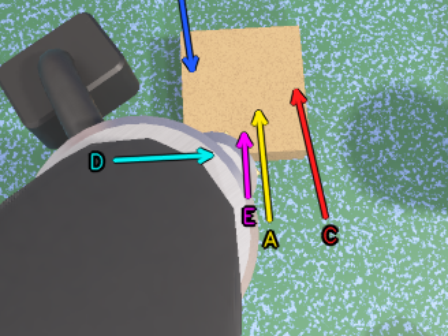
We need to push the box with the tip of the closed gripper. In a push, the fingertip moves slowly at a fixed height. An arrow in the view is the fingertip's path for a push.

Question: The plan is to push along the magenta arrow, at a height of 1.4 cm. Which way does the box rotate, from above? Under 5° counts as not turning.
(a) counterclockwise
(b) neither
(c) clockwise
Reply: b
